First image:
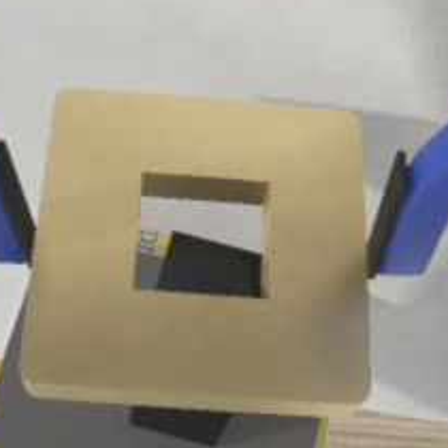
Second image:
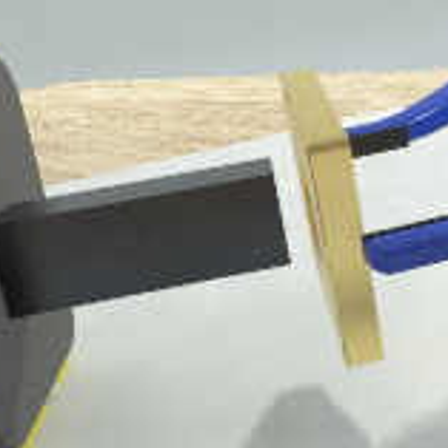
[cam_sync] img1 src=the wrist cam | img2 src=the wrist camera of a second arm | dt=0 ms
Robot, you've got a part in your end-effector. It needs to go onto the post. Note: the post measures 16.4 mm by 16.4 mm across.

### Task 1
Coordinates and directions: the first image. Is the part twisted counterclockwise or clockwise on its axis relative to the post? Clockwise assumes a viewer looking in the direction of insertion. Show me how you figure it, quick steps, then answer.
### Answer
Across its leading end, its midline runs from (41, 244) to (354, 268)
Matched to the post, that would run from (47, 217) to (352, 296)
So it's rolled about 11° counterclockwise
=> counterclockwise

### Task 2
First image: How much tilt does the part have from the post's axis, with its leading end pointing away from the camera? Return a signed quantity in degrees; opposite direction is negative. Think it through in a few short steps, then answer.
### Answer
Leading end at (199, 255)
10 mm back along its center line: (206, 221)
If it were straight, that would be at (208, 220)
The difference has a component of 1.1 px towards the camera
At about 7.01 px/mm, that's 1.1 / 7.01 = 0.2 mm
Its rear end leans asin(0.2 / 10) = 1° that way, so its leading end points away from the camera
=> 1

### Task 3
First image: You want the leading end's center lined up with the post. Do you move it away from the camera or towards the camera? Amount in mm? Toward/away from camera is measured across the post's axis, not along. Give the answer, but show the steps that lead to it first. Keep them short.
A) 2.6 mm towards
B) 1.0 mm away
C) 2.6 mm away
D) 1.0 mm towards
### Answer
The first image: leading end at (199, 255), post at (214, 295)
The second image: leading end at (310, 212), post at (280, 208)
Let g be the gap along the axis, d the offset away from the first image's camera, and s the offset to the right in the first image
s ≈ -3.5 mm
In the first image it looks 4.4 mm out along the axis: 0.42 g + 0.91 d + 0.03 s = 4.4
In the second image it looks 5.2 mm out along the axis: 1.0 g = 5.2
Solving: g = 5.2 mm, d = 2.6 mm
=> A

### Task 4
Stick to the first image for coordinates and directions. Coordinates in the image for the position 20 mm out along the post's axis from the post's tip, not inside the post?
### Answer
(236, 228)

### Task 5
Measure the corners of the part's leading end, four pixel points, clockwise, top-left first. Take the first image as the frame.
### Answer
(59, 113), (349, 137), (357, 419), (22, 397)

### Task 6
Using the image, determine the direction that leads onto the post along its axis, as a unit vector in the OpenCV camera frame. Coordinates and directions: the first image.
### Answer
[-0.08, 0.37, 0.93]

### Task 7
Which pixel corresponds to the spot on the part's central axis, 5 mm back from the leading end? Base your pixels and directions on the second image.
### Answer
(337, 207)

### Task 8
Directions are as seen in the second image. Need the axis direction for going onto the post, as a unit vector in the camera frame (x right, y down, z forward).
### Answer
[-0.98, 0.19, -0.09]

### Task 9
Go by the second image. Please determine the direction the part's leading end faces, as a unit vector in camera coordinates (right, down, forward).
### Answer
[-0.97, 0.21, -0.11]

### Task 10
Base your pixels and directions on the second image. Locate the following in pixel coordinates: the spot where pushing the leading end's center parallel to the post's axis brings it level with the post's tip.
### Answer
(282, 218)

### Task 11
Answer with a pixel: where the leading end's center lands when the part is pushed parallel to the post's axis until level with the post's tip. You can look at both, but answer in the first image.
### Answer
(195, 272)

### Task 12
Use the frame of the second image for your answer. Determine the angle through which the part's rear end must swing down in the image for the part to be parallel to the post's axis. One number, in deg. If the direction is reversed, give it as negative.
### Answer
1
